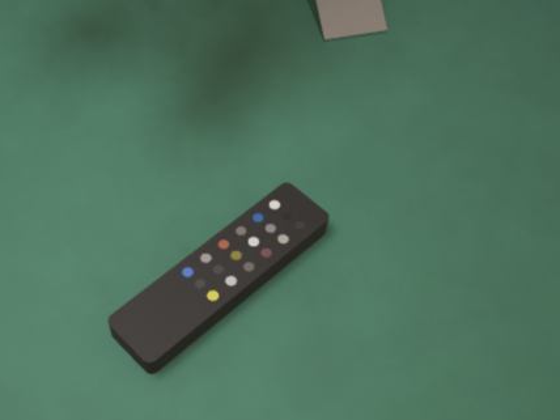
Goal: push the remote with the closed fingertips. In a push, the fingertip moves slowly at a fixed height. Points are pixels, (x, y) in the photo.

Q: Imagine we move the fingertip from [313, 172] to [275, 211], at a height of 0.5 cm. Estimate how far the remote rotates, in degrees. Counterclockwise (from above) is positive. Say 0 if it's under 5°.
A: 0
